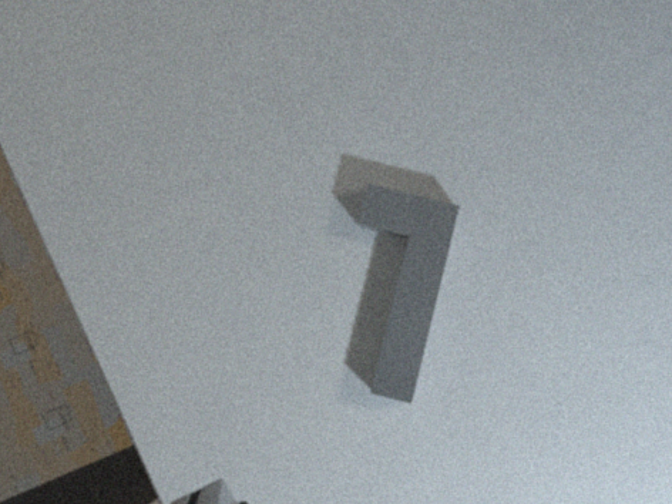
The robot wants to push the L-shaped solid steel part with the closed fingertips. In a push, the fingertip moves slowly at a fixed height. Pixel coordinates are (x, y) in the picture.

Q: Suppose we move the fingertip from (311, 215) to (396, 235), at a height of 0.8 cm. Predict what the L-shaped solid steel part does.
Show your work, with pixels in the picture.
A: In the picture, it goes mostly right.
The center of mass is at (409, 280).
The push's line passes above the center of mass.
Pushing right, above the center of mass, turns it clockwise.
Answer: It slides, and turns clockwise by about 20° (seen from above).
